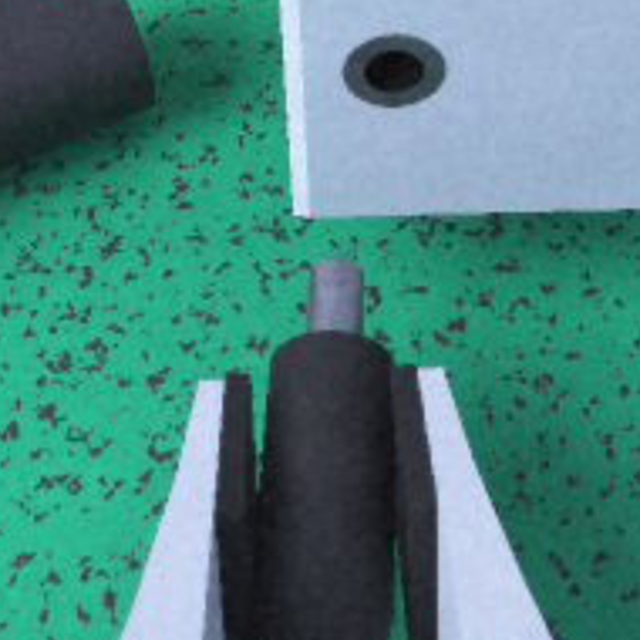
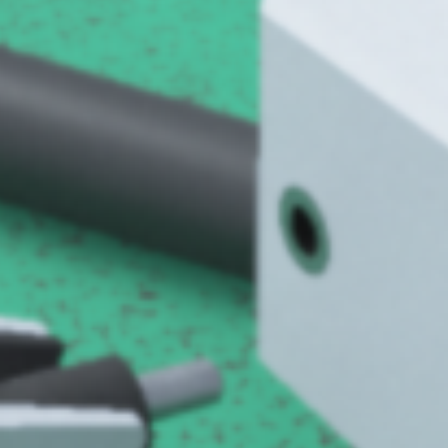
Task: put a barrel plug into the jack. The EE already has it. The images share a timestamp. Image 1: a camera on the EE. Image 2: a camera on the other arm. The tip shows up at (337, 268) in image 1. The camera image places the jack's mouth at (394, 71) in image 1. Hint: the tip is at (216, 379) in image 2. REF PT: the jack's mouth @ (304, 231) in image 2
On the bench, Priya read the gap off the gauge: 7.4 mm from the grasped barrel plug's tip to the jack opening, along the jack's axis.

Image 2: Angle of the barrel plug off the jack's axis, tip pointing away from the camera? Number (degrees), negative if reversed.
-2
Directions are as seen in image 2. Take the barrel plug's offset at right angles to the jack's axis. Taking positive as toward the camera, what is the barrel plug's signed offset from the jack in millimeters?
-17.2 mm
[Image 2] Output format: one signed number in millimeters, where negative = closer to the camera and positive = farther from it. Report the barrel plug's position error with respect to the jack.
17.2
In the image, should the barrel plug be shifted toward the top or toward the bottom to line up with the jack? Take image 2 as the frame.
Toward the top
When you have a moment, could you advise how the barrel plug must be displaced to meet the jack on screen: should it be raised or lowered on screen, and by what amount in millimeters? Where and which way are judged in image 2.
Raised, 12.3 mm
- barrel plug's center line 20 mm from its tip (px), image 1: (328, 458)
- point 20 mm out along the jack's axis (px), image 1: (405, 248)
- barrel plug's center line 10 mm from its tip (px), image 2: (136, 402)
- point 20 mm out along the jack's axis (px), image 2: (136, 280)
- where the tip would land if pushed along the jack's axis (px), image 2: (271, 360)
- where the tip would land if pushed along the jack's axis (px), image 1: (336, 208)
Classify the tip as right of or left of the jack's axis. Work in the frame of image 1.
left
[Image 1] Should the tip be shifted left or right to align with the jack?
right
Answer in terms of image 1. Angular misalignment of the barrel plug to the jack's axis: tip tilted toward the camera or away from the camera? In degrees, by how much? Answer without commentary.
away, 1°
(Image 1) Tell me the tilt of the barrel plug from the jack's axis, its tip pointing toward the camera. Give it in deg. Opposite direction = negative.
-1
